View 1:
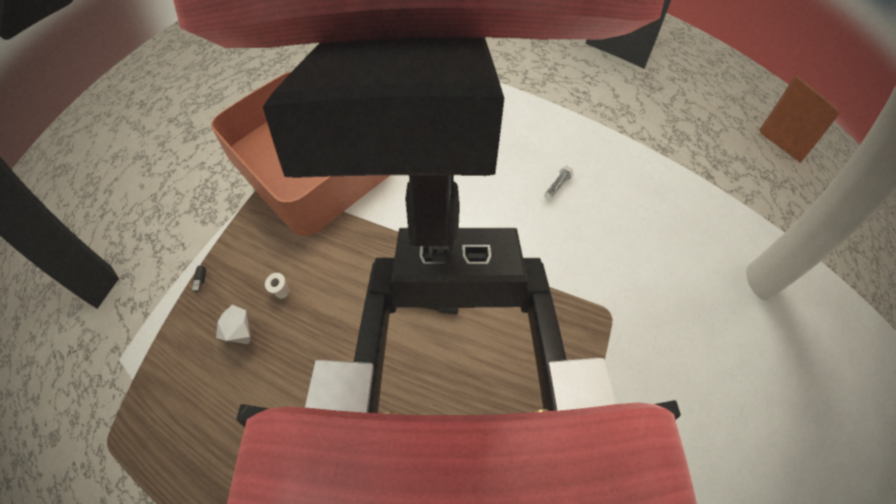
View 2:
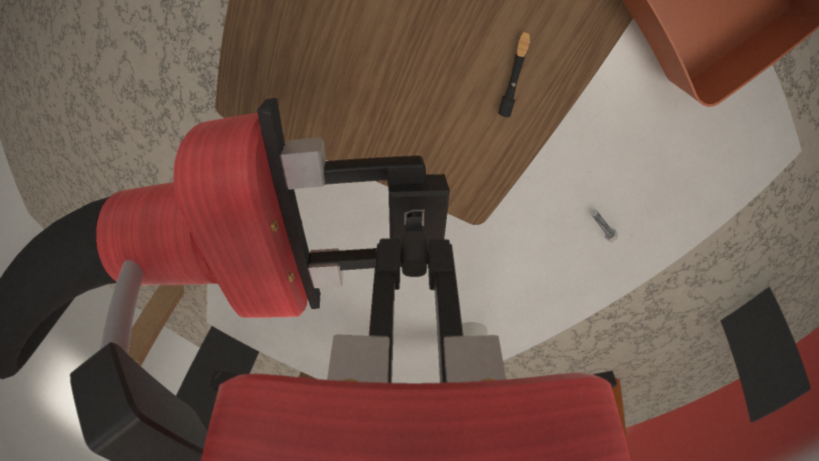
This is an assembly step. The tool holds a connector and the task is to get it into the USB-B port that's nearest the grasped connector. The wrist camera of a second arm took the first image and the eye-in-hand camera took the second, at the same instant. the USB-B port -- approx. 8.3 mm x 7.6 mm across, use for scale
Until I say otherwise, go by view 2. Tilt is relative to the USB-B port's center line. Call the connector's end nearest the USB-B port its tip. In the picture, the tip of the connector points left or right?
right
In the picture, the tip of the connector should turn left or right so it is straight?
left
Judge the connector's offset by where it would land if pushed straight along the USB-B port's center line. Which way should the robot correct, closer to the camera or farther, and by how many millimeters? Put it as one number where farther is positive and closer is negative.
-2.3 mm
